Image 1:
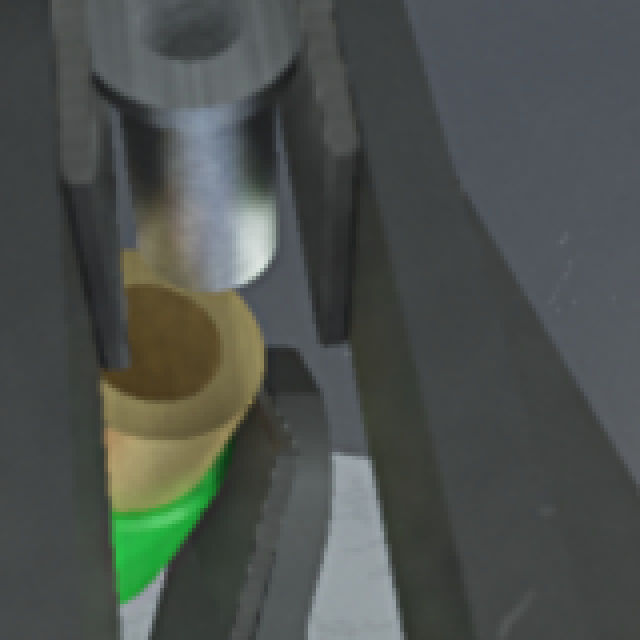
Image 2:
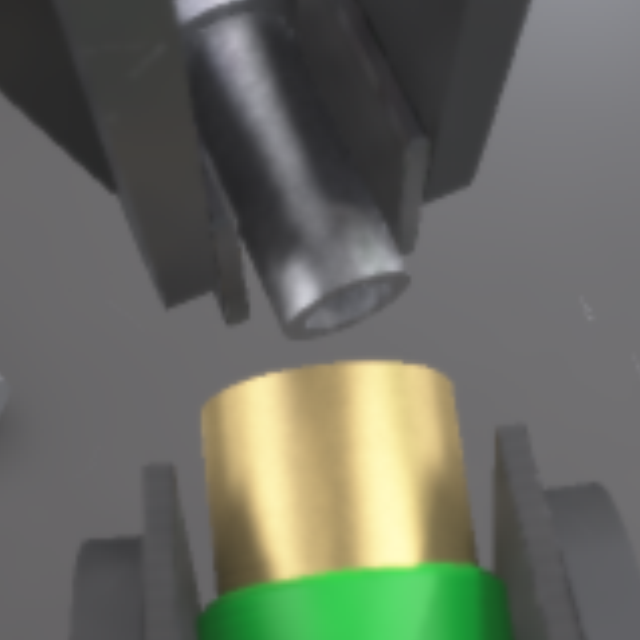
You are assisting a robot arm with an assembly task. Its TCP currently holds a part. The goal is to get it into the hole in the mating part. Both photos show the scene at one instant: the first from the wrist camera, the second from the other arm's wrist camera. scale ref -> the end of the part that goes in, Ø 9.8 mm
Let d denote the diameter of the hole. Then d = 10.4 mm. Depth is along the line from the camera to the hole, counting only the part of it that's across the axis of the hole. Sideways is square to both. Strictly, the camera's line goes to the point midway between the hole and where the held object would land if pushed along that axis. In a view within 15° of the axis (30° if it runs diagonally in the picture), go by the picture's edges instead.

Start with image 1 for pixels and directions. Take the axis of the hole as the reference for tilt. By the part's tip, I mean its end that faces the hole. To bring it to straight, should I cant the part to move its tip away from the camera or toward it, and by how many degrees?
Tip toward the camera, 10°
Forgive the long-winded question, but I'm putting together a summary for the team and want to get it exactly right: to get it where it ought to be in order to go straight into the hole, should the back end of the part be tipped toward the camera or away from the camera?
Away
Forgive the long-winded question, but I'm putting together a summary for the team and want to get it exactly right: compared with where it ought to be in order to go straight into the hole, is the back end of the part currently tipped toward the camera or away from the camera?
Toward
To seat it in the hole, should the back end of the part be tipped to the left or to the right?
right
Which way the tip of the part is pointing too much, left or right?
It points too much to the right.
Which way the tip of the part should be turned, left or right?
It should be turned to the left.
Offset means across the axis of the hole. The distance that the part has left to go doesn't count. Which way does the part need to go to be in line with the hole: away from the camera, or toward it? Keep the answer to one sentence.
It needs to go toward the camera.
